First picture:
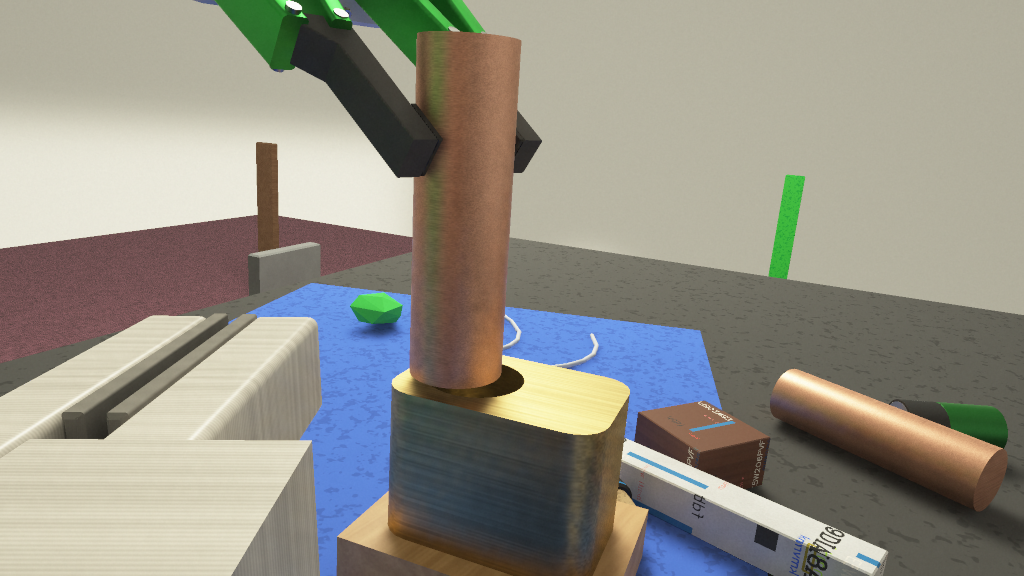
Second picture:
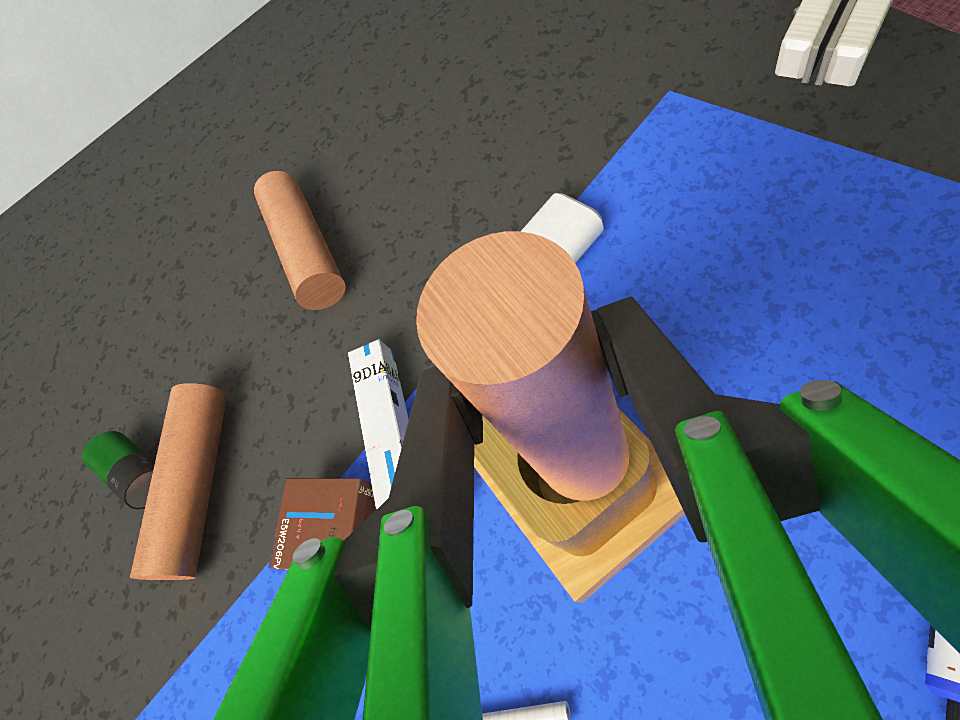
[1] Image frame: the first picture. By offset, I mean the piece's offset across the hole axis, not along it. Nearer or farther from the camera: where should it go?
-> farther
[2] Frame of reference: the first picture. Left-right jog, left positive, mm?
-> -6.6 mm
